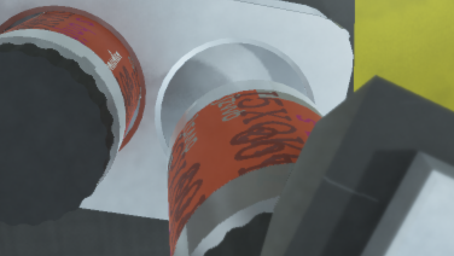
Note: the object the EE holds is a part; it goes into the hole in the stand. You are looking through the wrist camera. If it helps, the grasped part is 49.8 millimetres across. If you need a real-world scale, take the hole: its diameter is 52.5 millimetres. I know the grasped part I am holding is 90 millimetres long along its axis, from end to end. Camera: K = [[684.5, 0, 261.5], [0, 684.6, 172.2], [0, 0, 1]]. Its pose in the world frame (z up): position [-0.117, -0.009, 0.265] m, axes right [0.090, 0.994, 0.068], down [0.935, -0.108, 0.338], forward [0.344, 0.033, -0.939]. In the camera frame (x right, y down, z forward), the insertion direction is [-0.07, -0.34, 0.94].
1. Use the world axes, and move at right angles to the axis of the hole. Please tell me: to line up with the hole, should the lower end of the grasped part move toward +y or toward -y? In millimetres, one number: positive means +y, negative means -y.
-3
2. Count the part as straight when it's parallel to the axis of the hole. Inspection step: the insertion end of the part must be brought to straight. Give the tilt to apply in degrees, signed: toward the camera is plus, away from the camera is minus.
-4°
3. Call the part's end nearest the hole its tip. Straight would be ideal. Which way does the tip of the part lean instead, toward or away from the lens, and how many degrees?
Toward the lens, 4°
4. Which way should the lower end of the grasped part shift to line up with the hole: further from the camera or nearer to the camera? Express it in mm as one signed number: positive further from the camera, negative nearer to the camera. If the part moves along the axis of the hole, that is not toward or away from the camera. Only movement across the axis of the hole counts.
-2
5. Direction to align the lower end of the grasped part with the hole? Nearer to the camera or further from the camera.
Nearer
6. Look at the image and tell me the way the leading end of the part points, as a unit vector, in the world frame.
[-0.08, -0.07, -0.99]
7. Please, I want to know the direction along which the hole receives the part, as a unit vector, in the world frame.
[0.00, 0.00, -1.00]
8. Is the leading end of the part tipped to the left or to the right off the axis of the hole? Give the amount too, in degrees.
Left, 4 degrees
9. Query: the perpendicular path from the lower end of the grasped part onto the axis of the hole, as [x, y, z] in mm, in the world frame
[-2.3, -3.0, 0.0]
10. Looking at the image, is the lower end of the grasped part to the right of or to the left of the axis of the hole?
Right
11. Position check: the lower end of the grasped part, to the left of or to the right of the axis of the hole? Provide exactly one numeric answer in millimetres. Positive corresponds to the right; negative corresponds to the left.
+3
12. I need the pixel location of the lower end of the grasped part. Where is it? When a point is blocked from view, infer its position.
(250, 158)
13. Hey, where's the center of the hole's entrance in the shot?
(236, 118)
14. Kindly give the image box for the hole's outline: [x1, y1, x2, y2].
[160, 43, 310, 188]
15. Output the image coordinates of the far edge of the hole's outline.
(246, 188)
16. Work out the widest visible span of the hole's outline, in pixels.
150 px
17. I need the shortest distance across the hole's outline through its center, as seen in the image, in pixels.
144 px
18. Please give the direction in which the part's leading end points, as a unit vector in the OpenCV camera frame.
[-0.14, -0.40, 0.91]
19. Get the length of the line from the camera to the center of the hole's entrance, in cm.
23.9 cm
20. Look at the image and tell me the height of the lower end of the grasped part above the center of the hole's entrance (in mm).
38 mm
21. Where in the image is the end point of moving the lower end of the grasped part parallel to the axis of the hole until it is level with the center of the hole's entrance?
(245, 124)
